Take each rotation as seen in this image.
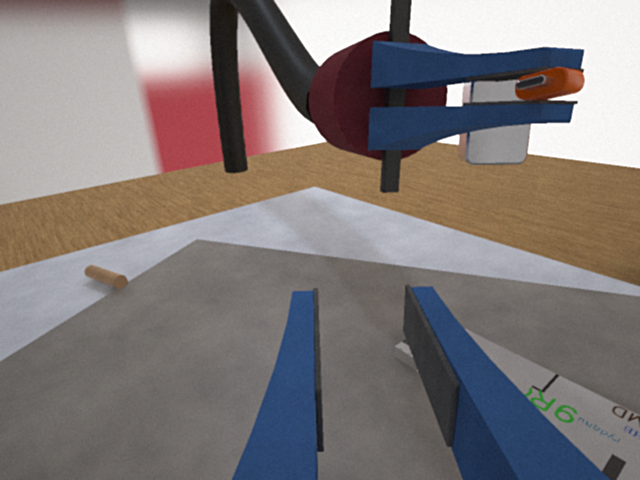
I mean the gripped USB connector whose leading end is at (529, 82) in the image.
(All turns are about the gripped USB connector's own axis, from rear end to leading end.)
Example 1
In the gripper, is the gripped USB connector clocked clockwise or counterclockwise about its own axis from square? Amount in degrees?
counterclockwise, 12°
